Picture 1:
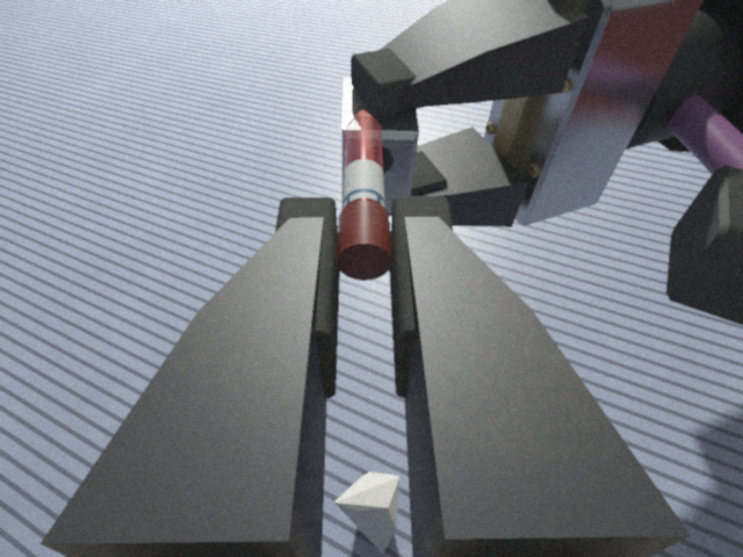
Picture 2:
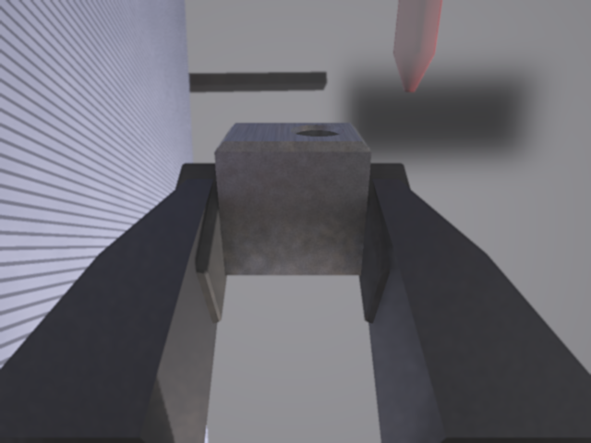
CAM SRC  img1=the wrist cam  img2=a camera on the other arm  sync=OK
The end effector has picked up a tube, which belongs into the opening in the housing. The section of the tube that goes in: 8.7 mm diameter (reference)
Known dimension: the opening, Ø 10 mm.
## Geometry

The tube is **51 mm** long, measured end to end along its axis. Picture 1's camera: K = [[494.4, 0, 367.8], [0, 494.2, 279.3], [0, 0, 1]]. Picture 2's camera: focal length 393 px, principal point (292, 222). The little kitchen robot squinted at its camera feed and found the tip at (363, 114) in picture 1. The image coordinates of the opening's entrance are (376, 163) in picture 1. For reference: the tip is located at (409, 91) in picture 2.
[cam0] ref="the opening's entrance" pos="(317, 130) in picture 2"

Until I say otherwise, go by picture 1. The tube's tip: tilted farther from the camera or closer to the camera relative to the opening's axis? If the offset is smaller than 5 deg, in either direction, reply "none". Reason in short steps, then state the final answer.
If it were straight, the tube would be seen about 31° from end-on
It's seen about 31° from end-on
Its back end leans 31 - 31 = 0°
Answer: none
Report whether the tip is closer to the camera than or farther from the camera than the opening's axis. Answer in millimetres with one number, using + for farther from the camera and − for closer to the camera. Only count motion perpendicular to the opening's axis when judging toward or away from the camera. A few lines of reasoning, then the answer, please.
Picture 1: tip at (363, 114), opening at (376, 163)
Picture 2: tip at (409, 91), opening at (317, 130)
Let g be the gap along the axis, d the offset away from picture 1's camera, and s the offset to the right in picture 1
s ≈ -3.4 mm
In picture 1 it looks -12.4 mm out along the axis: 0.6 g + 0.8 d + 0.02 s = -12.4
In picture 2 it looks 8.8 mm out along the axis: 0.98 g - 0.03 d - 0.21 s = 8.8
Solving: g = 7.6 mm, d = -21.1 mm
Answer: -21.1
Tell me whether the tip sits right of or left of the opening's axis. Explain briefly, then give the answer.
Tip at (363, 114), opening at (376, 163)
Gap along the axis ≈ 7.7 mm
Pushed straight in, it lands at (363, 98)
Its miss has a component of 12.2 px left
Scale that way ≈ 3.55 px/mm
Offset = 12.2 / 3.55 = 3.4 mm
Answer: Left
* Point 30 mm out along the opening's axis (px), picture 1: (379, 234)
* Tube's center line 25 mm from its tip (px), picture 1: (363, 175)
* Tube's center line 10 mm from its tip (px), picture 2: (415, 42)
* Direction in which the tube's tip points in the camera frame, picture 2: [0.00, 0.90, 0.43]
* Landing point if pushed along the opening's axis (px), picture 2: (405, 125)
